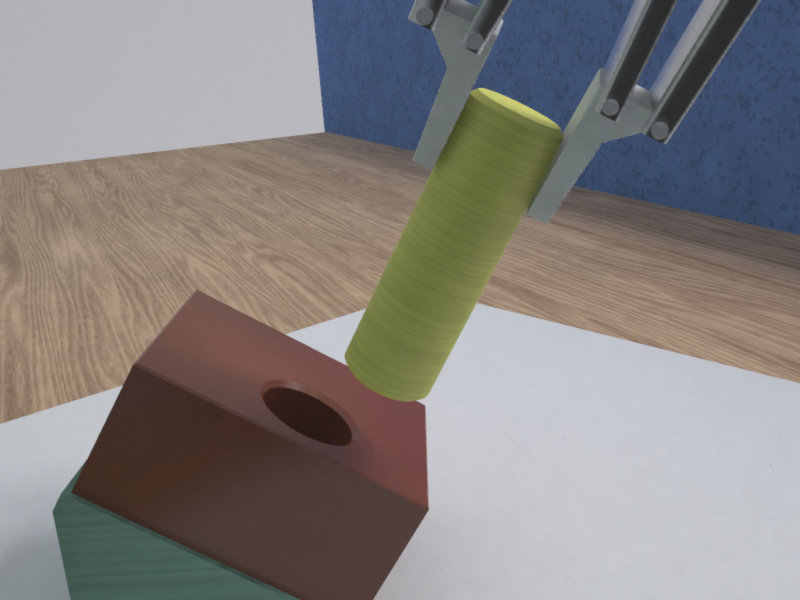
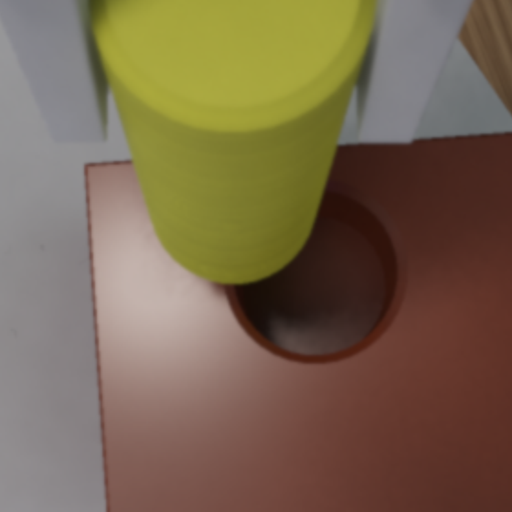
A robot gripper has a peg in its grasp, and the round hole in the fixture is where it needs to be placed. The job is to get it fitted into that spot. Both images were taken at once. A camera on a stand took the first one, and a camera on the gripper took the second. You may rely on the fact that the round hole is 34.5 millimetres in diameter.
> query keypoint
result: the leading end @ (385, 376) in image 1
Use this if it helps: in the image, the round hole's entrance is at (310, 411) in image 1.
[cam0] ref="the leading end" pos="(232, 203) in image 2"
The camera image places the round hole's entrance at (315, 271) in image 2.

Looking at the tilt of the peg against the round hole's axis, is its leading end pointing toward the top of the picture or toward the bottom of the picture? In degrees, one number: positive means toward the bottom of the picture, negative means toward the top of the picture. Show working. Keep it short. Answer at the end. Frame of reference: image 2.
Leading end at (232, 203)
50 mm back along its center line: (232, 120)
If it were straight, that would be at (210, 151)
The difference has a component of 31.2 px toward the top of the picture
At about 7.0 px/mm, that's 31.2 / 7.0 = 4.5 mm
Its tail end leans asin(4.5 / 50) = 5° that way, so its leading end points toward the bottom of the picture
=> 5

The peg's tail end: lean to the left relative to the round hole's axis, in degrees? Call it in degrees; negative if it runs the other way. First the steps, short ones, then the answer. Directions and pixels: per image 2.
Leading end at (232, 203)
50 mm back along its center line: (232, 120)
If it were straight, that would be at (210, 151)
The difference has a component of 21.3 px to the right
At about 6.95 px/mm, that's 21.3 / 6.95 = 3.1 mm
Its tail end leans asin(3.1 / 50) = 4° that way, so its leading end points to the left
=> -4

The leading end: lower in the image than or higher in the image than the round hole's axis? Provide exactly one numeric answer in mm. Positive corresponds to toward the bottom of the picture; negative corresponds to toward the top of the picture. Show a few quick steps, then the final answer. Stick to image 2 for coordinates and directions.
Leading end at (232, 203), round hole at (315, 271)
Gap along the axis ≈ 28.0 mm
Pushed straight in, it lands at (240, 223)
Its miss has a component of 48.9 px toward the top of the picture
Scale that way ≈ 4.82 px/mm
Offset = 48.9 / 4.82 = 10.1 mm
=> -10.1

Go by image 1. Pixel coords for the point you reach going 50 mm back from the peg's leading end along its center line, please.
(450, 246)

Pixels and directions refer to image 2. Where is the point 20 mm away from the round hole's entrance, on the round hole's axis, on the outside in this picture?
(315, 261)

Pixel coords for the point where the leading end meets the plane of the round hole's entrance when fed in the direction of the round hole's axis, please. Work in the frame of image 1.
(346, 444)
